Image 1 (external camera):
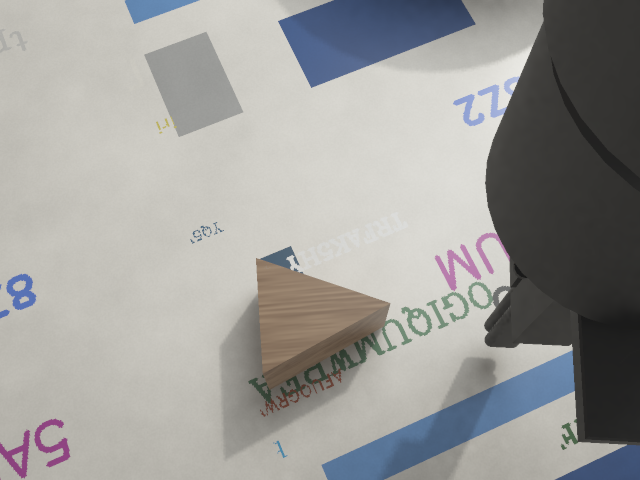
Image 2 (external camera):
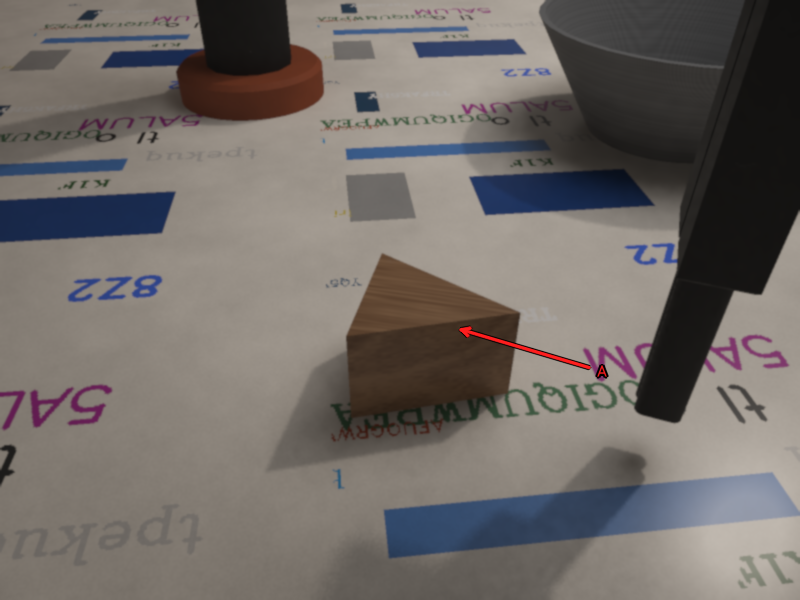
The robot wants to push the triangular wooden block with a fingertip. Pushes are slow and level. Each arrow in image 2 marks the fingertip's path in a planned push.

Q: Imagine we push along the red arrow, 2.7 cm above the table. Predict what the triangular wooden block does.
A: It slides, and turns counterclockwise by about 20° (seen from above).

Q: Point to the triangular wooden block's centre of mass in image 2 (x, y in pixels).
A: [414, 340]
